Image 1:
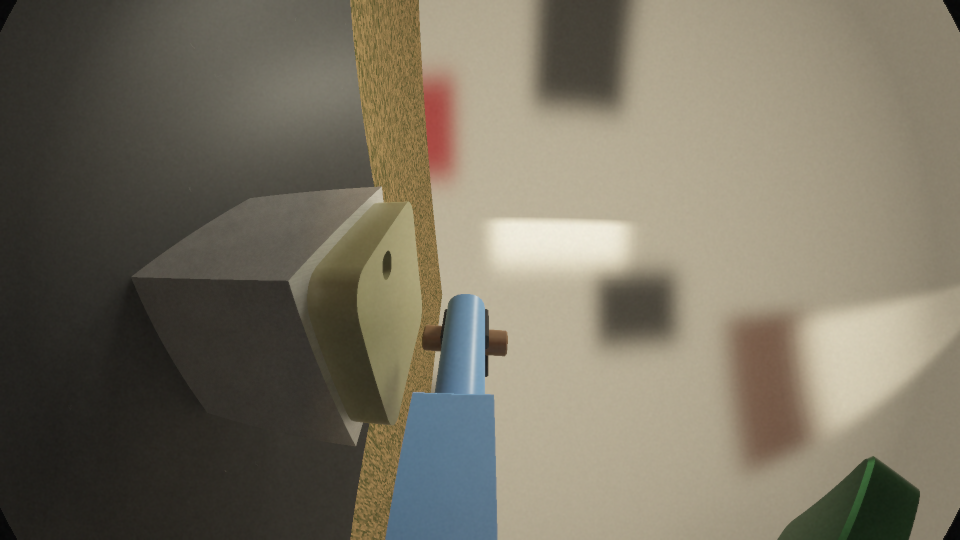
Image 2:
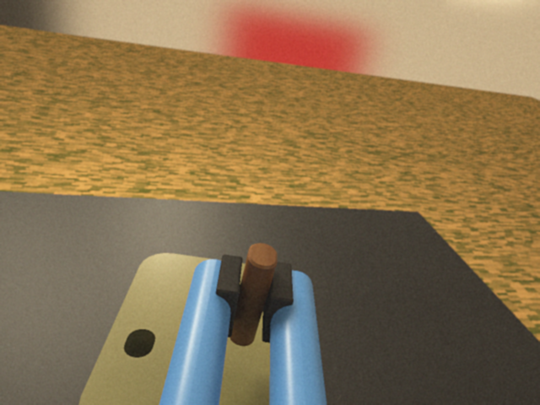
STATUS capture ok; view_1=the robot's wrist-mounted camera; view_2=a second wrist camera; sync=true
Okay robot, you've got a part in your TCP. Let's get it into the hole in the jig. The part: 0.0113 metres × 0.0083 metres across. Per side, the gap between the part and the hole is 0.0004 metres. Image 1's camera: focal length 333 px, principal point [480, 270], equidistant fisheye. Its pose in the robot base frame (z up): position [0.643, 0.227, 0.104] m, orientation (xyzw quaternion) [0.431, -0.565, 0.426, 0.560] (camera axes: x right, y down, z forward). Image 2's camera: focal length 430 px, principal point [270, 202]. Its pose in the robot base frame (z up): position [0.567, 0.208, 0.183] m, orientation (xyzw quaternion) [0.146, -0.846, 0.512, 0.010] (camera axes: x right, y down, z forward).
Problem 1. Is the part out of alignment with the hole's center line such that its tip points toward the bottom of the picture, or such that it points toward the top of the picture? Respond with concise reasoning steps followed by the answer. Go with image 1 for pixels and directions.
Tip at [424, 337]
30 mm back along its center line: [499, 343]
If it were straight, that would be at [499, 337]
The difference has a component of 5.1 px toward the bottom of the picture
At about 2.51 px/mm, that's 5.1 / 2.51 = 2.0 mm
Its tail end leans asin(2.0 / 30) = 4° that way, so its tip points toward the top of the picture
Answer: Up
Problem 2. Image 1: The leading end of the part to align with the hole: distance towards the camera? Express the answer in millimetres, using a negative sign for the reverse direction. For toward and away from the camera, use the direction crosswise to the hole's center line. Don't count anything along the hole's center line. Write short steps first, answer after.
Image 1: tip at [424, 337], hole at [387, 265]
Image 2: tip at [241, 333], hole at [139, 342]
Let g be the gap along the axis, d the offset away from image 1's camera, and s the offset downward in image 1
s ≈ 26.7 mm
In image 1 it looks 14.1 mm out along the axis: 0.96 g + 0.28 d - 0.03 s = 14.1
In image 2 it looks 31.2 mm across the axis (right is positive): 0.75 d + 0.66 s = 31.2
Solving: g = 10.2 mm, d = 18.1 mm
Answer: 18.1
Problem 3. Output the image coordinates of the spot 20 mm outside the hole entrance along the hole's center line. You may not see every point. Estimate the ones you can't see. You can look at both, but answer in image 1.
[443, 265]
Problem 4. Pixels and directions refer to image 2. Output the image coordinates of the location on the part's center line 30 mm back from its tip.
[261, 261]
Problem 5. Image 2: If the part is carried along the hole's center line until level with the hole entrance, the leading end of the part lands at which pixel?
[237, 355]
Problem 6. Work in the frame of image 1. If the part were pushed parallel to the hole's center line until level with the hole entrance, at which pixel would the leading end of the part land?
[399, 336]
